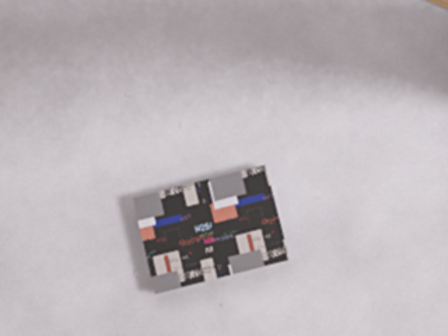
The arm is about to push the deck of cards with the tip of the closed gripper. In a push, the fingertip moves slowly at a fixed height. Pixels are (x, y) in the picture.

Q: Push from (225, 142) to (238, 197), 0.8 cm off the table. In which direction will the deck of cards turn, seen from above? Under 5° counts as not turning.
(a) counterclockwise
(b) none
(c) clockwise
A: c
